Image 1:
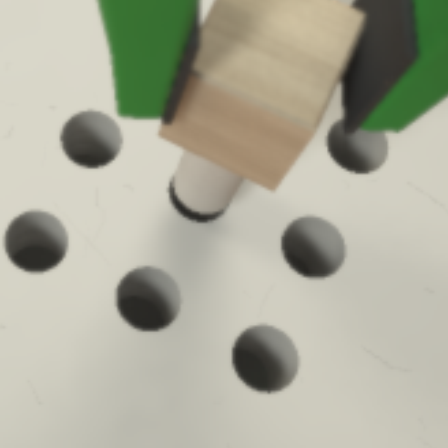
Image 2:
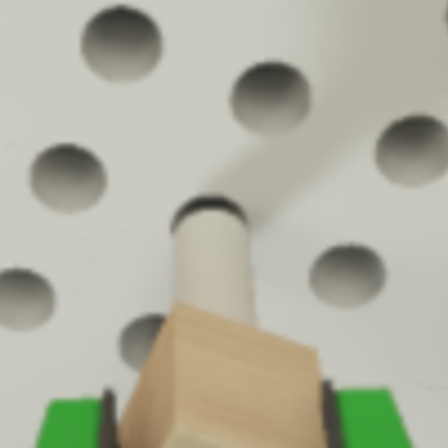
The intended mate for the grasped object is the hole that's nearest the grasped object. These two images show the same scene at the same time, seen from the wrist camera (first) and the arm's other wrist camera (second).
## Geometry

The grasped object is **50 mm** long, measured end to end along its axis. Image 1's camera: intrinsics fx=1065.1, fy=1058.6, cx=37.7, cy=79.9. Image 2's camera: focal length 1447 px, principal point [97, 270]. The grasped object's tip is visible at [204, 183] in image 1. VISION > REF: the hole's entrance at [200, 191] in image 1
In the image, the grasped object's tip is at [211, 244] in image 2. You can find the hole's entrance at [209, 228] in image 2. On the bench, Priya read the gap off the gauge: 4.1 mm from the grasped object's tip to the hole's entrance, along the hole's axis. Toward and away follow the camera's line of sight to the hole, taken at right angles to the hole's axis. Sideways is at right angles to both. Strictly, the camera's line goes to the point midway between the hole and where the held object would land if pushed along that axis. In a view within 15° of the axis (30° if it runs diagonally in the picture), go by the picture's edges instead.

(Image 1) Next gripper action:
It's lined up and straight, so slide it straight in.
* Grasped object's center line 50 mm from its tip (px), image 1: [275, 41]
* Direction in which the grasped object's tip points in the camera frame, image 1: [-0.01, 0.40, 0.92]
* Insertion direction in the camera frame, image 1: [-0.01, 0.40, 0.92]
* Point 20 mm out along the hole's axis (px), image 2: [213, 315]
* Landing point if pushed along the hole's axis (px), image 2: [210, 228]
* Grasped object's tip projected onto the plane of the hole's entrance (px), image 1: [200, 191]

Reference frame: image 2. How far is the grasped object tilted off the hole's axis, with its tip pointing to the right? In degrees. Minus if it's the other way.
0.0
